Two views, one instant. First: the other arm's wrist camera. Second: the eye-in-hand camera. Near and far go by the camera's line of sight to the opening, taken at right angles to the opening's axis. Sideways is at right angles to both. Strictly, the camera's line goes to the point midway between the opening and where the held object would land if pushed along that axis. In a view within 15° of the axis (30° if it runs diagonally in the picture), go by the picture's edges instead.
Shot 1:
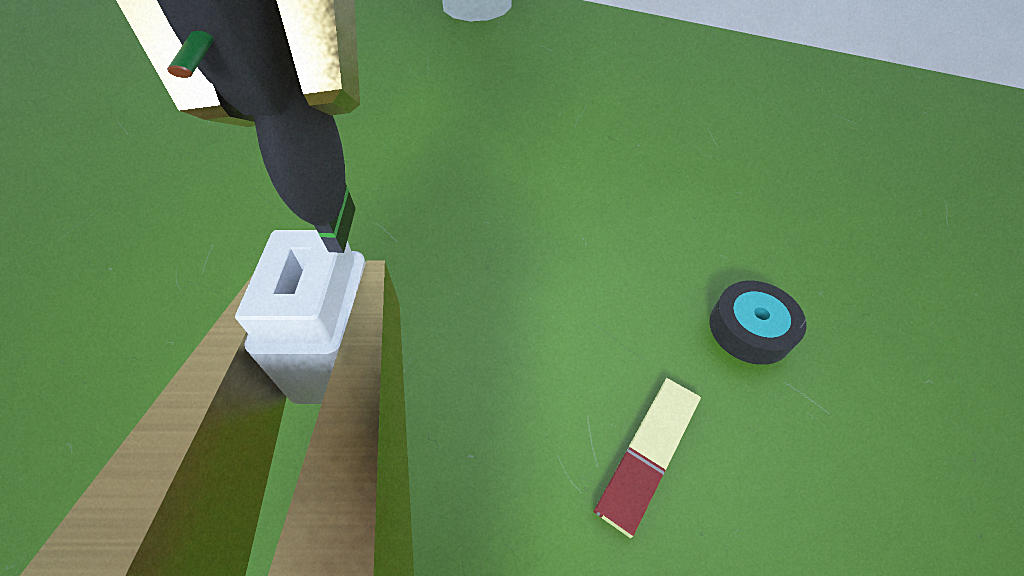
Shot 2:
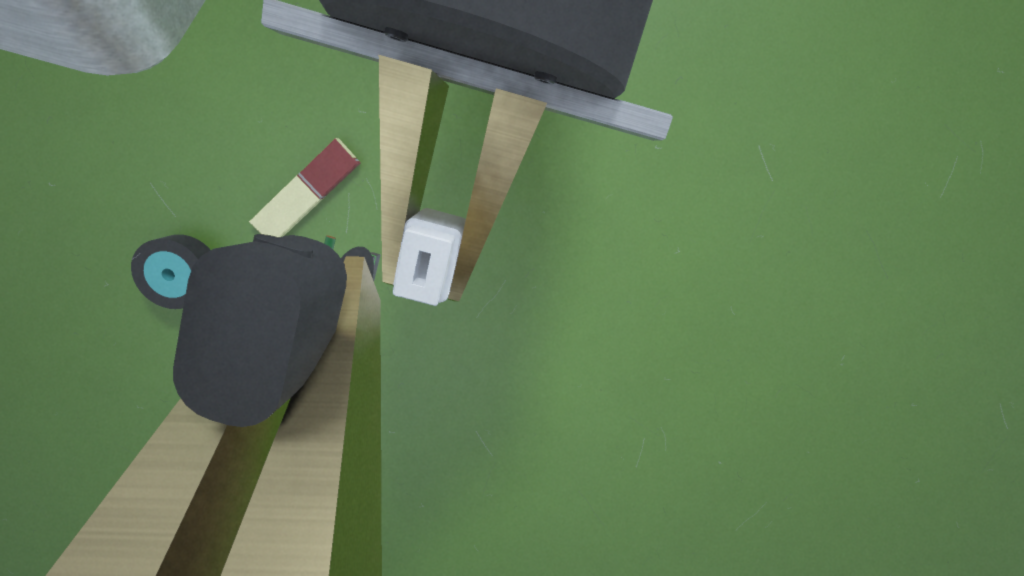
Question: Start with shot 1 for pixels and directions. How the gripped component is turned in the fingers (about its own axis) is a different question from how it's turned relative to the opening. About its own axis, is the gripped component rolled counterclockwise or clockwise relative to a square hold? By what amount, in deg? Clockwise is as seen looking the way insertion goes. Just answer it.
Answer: clockwise, 15°

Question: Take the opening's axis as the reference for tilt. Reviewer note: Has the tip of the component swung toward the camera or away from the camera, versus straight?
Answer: The tip has swung 7° away from the camera.

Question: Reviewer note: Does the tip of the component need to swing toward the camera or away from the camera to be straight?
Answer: The tip needs to swing 7° toward the camera.

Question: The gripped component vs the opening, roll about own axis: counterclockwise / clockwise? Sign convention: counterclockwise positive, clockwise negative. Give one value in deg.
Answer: -2

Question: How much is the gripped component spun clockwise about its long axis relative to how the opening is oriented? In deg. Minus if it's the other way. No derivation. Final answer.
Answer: 2

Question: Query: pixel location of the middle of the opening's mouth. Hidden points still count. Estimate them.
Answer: (292, 269)

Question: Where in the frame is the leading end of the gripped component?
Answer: (343, 230)

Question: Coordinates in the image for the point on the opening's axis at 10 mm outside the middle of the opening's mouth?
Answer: (263, 219)

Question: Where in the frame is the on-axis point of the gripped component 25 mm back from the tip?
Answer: (259, 52)

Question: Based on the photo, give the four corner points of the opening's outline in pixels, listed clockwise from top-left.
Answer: (290, 248), (310, 248), (294, 293), (272, 293)

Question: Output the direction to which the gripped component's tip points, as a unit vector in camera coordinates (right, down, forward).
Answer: [-0.02, 0.52, 0.86]

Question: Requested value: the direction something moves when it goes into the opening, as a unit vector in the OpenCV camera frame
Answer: [0.00, 0.62, 0.79]

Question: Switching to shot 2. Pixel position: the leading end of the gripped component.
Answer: (372, 269)

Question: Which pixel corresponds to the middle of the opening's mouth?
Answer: (421, 268)

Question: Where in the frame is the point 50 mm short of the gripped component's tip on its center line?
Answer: (247, 333)

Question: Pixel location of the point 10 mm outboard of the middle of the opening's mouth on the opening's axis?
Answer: (412, 281)

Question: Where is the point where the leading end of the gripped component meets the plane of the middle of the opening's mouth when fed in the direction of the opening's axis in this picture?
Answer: (382, 260)

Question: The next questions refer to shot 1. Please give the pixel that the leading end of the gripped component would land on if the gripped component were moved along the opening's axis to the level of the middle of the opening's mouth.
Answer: (357, 268)
